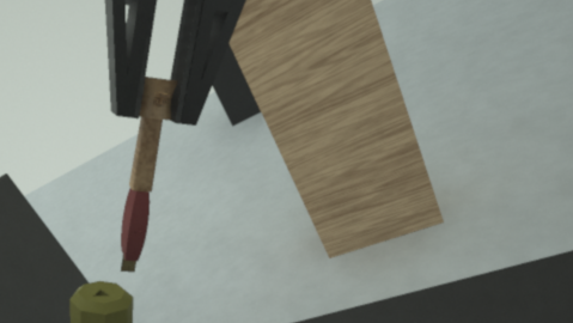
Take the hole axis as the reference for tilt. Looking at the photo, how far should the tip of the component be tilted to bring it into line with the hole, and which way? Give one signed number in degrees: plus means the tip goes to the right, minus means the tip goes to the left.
7.1°
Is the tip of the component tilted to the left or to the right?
The tip is tilted to the left.
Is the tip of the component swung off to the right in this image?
No.
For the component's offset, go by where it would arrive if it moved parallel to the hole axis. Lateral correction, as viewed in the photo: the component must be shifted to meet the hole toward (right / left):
Left
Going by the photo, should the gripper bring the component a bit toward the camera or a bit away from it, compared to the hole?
A bit away from the camera, 1.3 mm.
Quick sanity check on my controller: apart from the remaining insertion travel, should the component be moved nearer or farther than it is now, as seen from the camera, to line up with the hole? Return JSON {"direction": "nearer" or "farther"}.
{"direction": "farther"}
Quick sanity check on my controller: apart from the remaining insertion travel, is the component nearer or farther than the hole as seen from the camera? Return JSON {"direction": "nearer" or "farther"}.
{"direction": "nearer"}
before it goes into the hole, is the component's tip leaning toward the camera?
yes
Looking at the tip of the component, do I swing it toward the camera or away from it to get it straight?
Away
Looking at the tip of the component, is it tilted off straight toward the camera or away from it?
Toward
